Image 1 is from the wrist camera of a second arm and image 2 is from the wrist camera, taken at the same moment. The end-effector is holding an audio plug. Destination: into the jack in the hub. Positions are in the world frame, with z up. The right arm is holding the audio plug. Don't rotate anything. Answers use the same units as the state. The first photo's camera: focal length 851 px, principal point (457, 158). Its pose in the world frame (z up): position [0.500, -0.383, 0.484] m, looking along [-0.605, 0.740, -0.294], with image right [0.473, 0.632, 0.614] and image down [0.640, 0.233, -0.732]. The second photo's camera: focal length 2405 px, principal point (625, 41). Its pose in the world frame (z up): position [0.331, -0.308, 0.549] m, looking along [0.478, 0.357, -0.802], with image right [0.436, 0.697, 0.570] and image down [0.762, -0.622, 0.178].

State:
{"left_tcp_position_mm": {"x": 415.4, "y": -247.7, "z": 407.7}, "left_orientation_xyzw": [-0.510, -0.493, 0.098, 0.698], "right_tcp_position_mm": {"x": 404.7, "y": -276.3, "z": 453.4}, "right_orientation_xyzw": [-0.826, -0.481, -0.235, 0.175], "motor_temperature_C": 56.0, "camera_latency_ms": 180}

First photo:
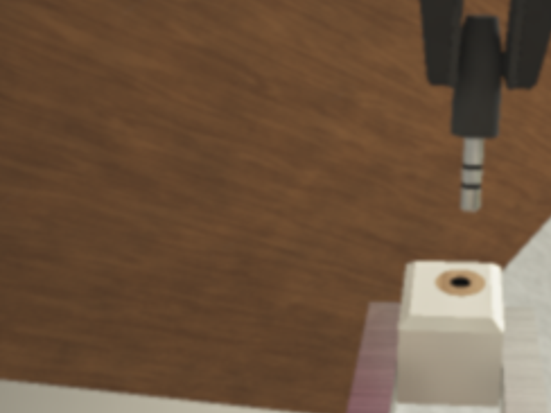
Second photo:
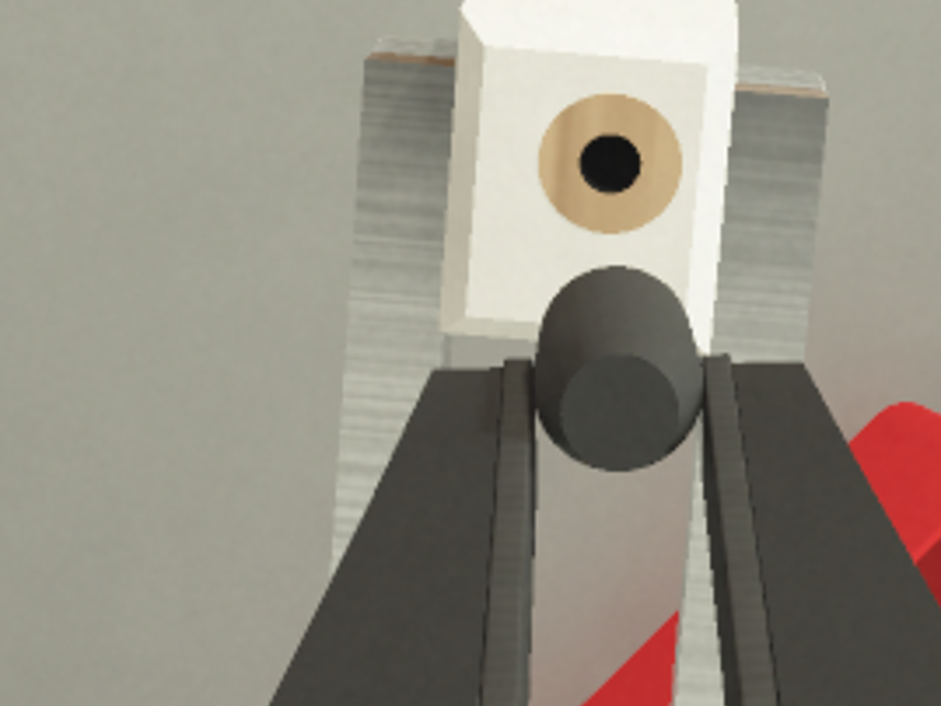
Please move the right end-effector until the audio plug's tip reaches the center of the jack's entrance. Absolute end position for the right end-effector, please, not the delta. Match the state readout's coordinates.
{"x": 406.7, "y": -265.6, "z": 438.3}
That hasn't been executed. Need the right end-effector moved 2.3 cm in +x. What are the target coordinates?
{"x": 427.7, "y": -276.3, "z": 453.4}
